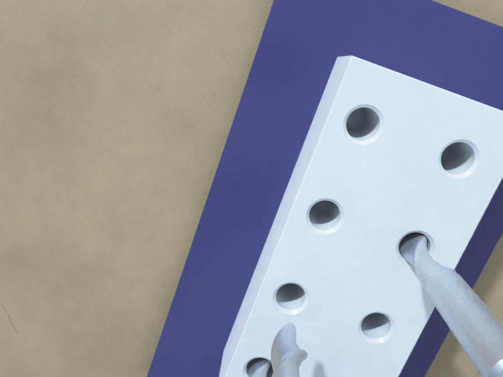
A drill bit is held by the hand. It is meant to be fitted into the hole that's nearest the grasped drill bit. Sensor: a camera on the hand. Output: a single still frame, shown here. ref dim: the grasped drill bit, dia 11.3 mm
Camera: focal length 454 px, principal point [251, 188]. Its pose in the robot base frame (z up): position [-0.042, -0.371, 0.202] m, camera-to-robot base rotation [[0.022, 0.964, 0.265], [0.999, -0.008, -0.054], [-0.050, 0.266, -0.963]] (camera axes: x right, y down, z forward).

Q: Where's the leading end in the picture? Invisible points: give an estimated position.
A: [288, 338]

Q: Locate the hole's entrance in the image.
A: [290, 298]

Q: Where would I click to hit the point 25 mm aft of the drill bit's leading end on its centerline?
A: [289, 366]

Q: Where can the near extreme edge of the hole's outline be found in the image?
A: [289, 284]

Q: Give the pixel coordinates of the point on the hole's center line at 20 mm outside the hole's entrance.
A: [292, 327]

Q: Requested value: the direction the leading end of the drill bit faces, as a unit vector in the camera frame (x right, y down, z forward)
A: [0.07, 0.01, 1.00]

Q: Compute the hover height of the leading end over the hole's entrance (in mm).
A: 23.0 mm

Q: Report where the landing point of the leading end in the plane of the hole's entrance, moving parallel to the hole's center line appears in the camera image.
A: [286, 304]

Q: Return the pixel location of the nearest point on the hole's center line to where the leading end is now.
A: [293, 332]

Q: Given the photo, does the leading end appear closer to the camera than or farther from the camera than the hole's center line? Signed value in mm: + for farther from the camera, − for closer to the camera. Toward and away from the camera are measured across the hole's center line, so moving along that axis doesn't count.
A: +2.4

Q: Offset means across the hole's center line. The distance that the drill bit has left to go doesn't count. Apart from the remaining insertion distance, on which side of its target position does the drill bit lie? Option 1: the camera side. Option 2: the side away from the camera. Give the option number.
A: 2

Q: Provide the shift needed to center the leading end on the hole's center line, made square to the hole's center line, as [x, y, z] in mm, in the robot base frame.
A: [-2.5, 1.5, 0.0]

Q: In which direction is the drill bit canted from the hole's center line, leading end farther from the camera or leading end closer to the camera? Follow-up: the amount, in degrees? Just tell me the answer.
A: Farther, 16°

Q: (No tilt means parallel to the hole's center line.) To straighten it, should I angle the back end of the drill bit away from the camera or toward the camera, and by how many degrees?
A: Away from the camera, 16 degrees

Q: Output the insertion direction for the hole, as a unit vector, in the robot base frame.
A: [0.00, 0.00, -1.00]

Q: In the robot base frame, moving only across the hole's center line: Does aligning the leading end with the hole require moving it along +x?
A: No
